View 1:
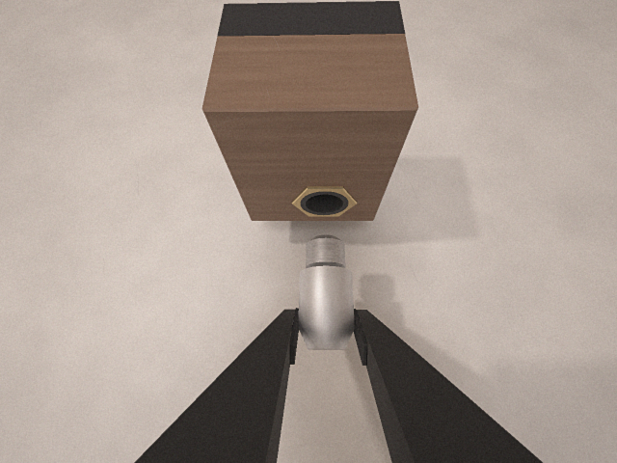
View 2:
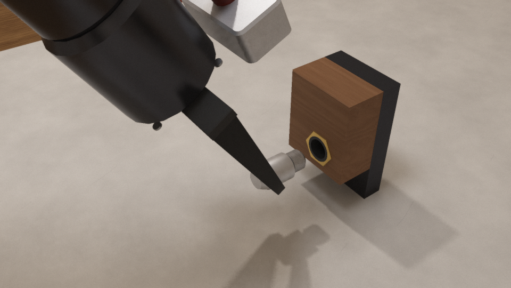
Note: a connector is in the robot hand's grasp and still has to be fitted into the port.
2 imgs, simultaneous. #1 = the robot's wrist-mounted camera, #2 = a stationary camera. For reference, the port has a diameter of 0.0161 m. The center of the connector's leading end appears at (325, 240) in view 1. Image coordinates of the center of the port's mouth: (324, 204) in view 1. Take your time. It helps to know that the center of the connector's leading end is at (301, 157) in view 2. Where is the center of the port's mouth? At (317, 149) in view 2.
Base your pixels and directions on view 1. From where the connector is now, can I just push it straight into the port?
Yes. It's lined up and straight, so push it straight in.
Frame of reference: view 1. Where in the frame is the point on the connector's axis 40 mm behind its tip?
(326, 346)
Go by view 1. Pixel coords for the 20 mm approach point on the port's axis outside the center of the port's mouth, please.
(324, 248)
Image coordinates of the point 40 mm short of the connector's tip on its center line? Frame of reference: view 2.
(256, 180)
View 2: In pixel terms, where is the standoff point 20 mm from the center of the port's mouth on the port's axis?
(297, 159)
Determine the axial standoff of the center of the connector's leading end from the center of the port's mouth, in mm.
17 mm
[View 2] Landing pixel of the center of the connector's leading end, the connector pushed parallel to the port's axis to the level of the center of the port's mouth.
(318, 149)
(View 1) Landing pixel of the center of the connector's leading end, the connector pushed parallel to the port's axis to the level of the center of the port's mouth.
(324, 204)
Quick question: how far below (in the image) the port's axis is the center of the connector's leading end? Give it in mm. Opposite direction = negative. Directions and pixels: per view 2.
0
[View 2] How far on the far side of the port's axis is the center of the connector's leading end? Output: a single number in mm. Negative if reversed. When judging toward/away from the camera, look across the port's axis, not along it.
0
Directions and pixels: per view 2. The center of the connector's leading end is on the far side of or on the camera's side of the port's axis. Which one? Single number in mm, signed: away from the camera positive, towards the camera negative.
0
